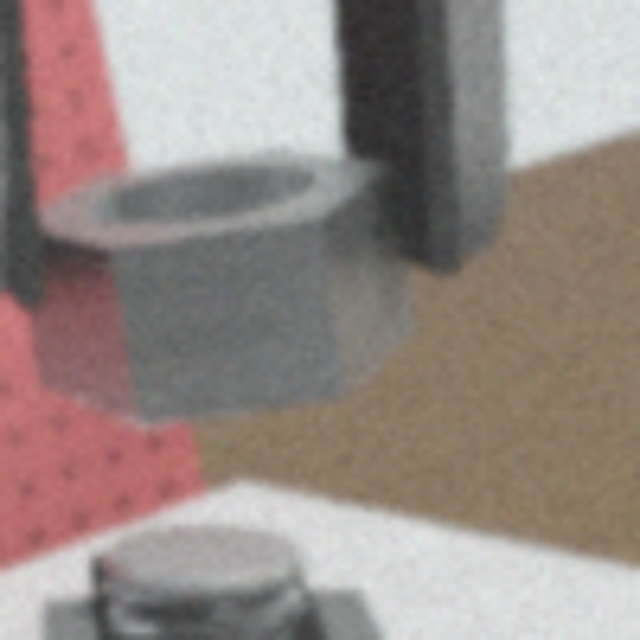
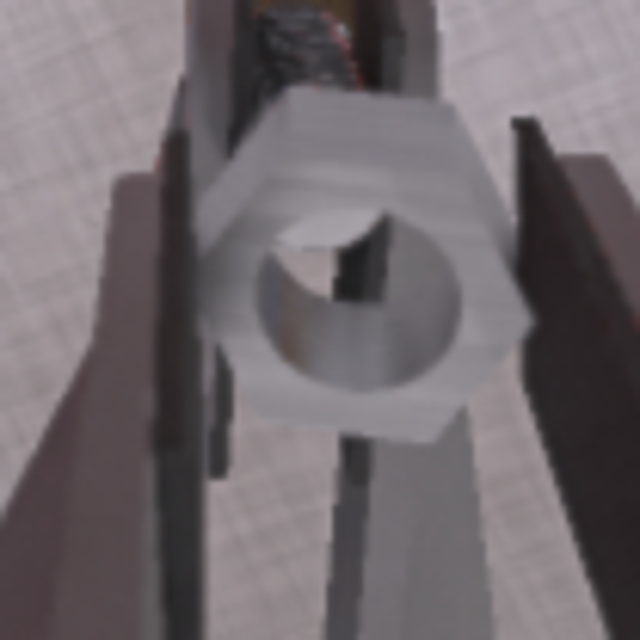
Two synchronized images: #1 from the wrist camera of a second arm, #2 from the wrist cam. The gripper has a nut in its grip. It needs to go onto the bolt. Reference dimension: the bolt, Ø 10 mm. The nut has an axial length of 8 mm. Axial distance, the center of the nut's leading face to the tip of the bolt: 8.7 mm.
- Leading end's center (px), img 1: [227, 362]

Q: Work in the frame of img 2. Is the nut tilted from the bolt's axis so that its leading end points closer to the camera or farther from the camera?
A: Closer

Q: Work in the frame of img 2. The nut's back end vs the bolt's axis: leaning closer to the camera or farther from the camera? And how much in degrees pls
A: Farther, 4.1 degrees
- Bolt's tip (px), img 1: [202, 549]
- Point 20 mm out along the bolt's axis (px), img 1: [183, 135]

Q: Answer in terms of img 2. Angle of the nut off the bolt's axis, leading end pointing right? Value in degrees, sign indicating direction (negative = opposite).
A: +7.9

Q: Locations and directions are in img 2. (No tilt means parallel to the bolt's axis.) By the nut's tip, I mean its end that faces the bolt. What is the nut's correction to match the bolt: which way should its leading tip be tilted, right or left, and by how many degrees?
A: Left, 7.9 degrees
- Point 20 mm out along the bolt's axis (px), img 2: [348, 337]
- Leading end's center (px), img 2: [360, 219]

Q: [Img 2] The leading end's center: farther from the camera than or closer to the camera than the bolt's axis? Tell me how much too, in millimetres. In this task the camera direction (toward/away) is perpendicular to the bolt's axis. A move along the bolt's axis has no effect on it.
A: Closer, 0.9 mm

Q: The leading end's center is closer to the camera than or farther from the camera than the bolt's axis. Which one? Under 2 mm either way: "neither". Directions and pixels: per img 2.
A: neither
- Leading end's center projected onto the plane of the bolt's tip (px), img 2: [344, 159]
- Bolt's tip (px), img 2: [315, 180]
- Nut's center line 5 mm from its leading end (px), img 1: [212, 264]
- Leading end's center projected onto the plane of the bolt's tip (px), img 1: [235, 539]
